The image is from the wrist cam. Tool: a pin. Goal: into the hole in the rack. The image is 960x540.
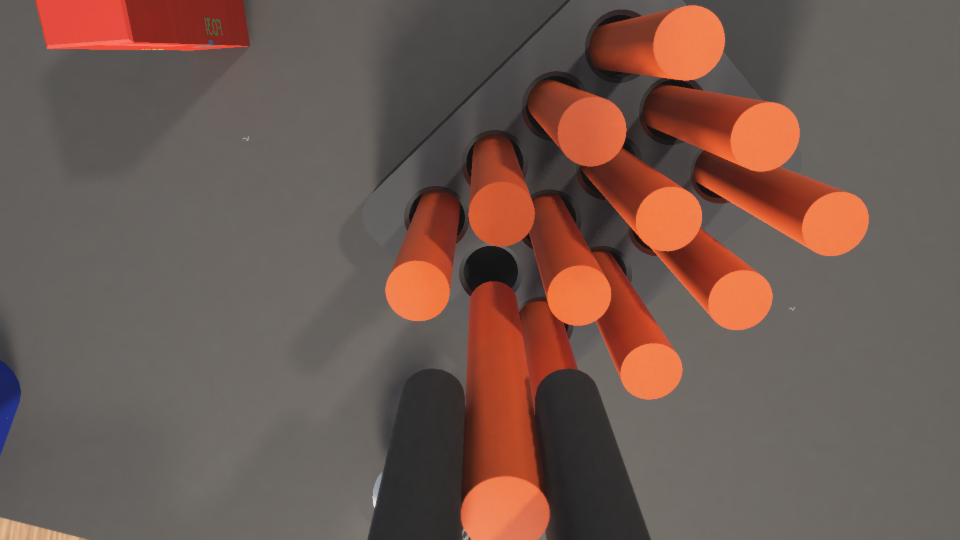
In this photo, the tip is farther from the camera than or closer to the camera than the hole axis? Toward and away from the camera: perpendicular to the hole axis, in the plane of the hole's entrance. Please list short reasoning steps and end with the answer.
Tip at x=493, y=304, hole at x=490, y=273
Gap along the axis ≈ 22.0 mm
Pushed straight in, it lands at x=492, y=277
Its miss has a component of 4.4 px farther from the camera
Scale that way ≈ 3.31 px/mm
Offset = 4.4 / 3.31 = 1.3 mm
So: farther
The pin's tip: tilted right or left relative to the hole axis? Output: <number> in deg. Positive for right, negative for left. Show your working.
Tip at x=493, y=304
50 mm back along its center line: x=498, y=395
If it were straight, that would be at x=498, y=395
The difference has a component of 0.2 px right
At about 5.3 px/mm, that's 0.2 / 5.3 = 0.0 mm
Its tail end leans asin(0.0 / 50) = 0° that way
So: 0
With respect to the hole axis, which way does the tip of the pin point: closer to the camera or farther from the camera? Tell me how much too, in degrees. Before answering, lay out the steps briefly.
Tip at x=493, y=304
50 mm back along its center line: x=498, y=395
If it were straight, that would be at x=498, y=395
The difference has a component of 0.0 px farther from the camera
At about 4.77 px/mm, that's 0.0 / 4.77 = 0.0 mm
Its tail end leans asin(0.0 / 50) = 0° that way
So: 0 degrees
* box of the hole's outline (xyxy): [463, 247, 518, 299]
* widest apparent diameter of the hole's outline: 55 px
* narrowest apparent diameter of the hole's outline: 52 px
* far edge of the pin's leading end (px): x=494, y=326
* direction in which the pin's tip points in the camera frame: [0.00, -0.30, 0.95]
